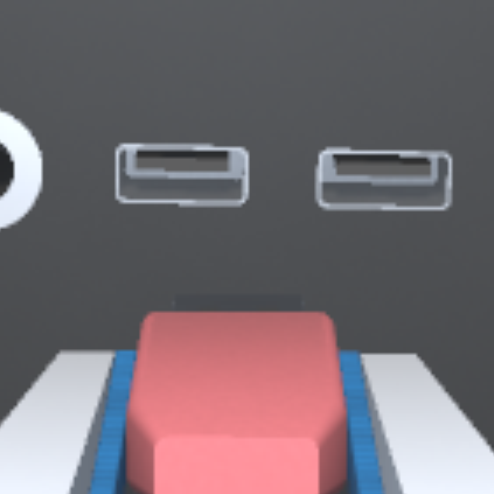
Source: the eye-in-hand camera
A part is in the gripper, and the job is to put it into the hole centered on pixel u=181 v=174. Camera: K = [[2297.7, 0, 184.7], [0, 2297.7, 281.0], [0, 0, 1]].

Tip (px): [238, 317]
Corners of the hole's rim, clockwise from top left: [119, 147], [245, 151], [243, 201], [118, 198]
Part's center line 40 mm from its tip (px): [236, 454]
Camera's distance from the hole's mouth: 23.4 cm
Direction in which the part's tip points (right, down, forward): [0.03, -0.24, 0.97]
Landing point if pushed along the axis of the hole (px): [239, 259]
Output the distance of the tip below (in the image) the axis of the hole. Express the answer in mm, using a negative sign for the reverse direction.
8.8
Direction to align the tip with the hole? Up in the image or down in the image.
Up
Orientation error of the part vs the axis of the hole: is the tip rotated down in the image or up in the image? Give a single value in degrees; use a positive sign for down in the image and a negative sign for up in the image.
-0.7
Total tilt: 0.7°
